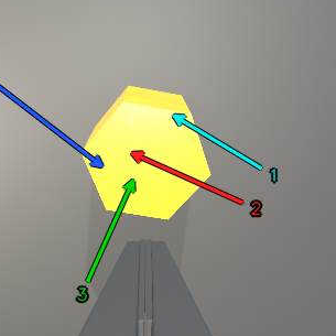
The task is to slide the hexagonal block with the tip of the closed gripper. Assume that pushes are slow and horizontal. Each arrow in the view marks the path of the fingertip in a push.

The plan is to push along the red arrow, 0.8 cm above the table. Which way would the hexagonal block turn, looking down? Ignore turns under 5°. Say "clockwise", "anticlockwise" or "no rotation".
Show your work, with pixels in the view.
The push goes from (241, 202) to (132, 153).
In the view, it goes mostly left.
The center of mass is at (146, 148). Projected to the push's height, it's at (146, 140).
The push's line passes below the center of mass.
Pushing left, below the center of mass, turns it clockwise.
Answer: clockwise
